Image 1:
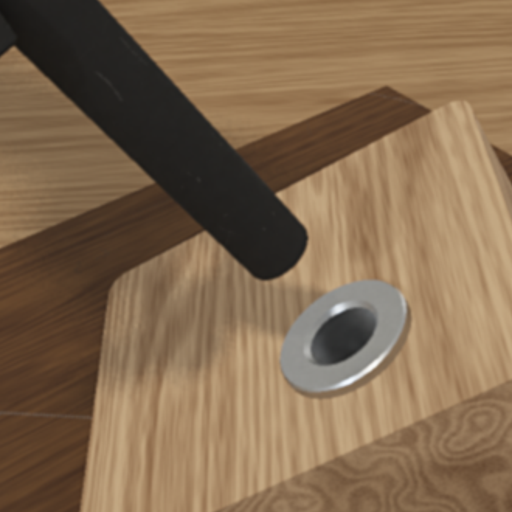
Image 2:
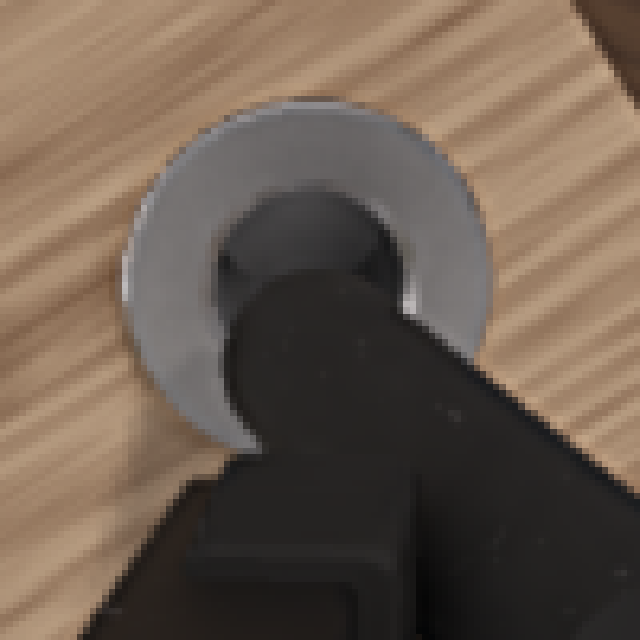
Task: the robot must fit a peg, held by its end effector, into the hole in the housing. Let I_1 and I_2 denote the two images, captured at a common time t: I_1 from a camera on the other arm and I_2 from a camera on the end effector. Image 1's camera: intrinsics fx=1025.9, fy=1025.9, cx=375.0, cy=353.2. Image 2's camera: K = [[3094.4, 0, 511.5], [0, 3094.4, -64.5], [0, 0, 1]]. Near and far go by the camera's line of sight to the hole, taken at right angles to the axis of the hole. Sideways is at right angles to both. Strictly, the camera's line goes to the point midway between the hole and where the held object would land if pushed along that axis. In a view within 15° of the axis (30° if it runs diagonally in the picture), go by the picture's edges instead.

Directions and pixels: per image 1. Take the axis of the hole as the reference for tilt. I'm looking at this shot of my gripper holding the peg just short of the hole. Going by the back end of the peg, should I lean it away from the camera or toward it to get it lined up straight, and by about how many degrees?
Away from the camera, 8°
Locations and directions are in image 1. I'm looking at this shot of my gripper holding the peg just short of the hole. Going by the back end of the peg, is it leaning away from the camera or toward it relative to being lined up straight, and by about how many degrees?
Toward the camera, 8°
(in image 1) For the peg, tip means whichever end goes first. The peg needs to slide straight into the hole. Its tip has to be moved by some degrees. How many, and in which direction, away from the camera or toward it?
8 degrees, toward the camera.
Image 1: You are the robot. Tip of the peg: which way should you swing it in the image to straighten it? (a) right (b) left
b
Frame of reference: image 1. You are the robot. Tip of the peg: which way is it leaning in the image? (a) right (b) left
a
